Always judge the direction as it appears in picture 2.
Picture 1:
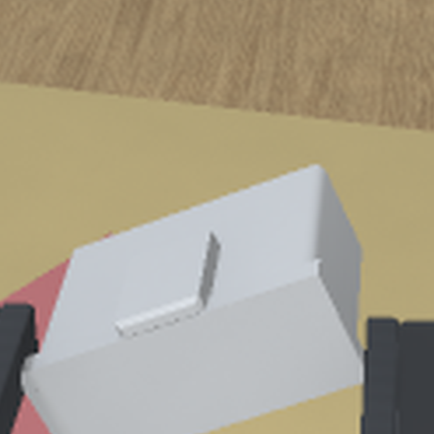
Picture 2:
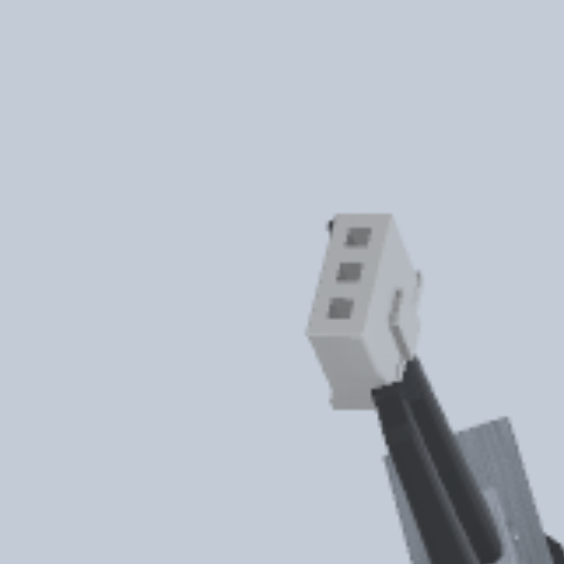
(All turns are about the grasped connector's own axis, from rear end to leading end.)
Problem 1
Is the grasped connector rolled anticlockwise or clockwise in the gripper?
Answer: Clockwise
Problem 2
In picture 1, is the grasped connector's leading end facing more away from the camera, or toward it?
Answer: Away
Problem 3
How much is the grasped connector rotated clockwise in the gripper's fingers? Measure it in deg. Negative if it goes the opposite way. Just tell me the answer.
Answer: 24
